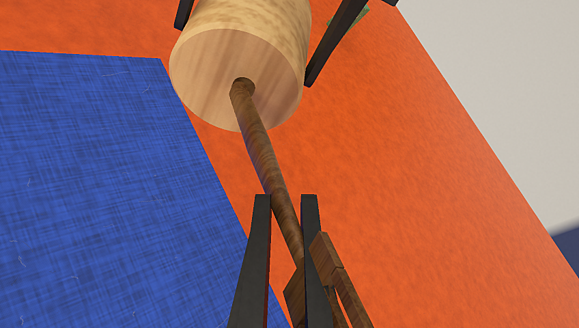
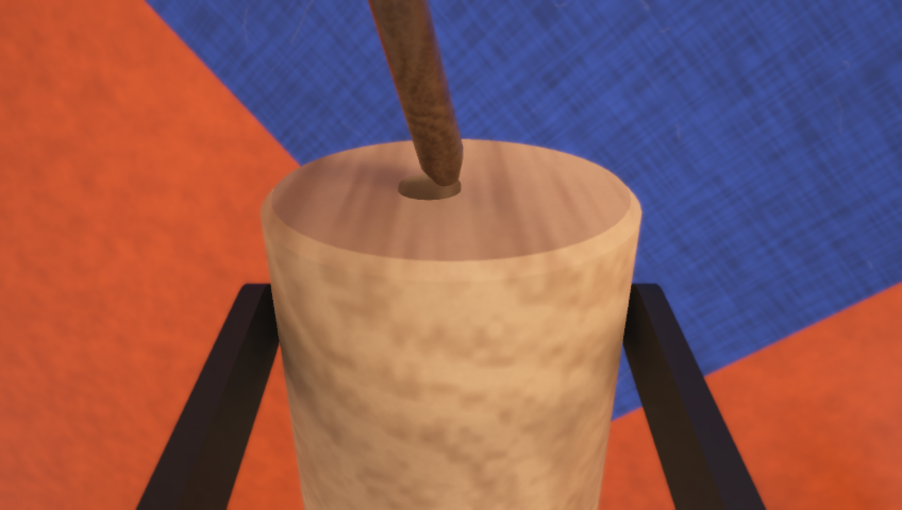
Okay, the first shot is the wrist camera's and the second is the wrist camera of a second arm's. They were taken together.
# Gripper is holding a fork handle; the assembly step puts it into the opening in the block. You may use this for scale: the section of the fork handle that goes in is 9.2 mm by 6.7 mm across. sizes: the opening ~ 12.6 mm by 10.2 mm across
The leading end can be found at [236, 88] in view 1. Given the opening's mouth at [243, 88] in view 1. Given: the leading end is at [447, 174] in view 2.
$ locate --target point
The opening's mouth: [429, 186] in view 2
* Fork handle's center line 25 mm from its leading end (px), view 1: [245, 111]
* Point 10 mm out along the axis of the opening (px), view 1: [238, 103]
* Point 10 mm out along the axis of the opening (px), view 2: [428, 124]
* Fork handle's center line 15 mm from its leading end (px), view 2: [425, 95]
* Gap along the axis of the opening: 2.3 mm
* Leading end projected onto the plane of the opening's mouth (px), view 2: [447, 187]
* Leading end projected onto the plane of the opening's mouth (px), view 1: [237, 85]
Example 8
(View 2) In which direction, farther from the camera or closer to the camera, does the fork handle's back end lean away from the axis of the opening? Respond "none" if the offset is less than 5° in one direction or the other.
Closer
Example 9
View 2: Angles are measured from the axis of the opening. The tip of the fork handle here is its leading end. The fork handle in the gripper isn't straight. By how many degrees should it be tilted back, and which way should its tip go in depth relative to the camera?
24°, tip toward the camera
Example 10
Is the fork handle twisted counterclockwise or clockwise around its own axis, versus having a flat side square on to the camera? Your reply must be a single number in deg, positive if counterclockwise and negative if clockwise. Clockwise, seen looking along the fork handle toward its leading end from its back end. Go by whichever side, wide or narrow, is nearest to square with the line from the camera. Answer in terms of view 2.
-10
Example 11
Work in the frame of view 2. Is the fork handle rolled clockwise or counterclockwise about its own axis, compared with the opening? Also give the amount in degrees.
2° clockwise
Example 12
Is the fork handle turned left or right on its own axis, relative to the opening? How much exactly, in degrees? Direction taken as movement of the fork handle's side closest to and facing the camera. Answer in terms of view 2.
2° left
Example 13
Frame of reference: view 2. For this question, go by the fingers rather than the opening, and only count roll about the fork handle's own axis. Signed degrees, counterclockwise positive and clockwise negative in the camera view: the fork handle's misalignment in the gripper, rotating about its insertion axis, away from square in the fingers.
-25°
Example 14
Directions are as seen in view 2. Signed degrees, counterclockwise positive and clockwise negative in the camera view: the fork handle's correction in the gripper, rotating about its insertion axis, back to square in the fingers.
25°
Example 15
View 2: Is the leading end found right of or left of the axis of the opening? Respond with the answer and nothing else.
Right
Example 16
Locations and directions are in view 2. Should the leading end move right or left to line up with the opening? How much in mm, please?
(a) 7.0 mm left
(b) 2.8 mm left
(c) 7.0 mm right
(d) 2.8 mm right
b
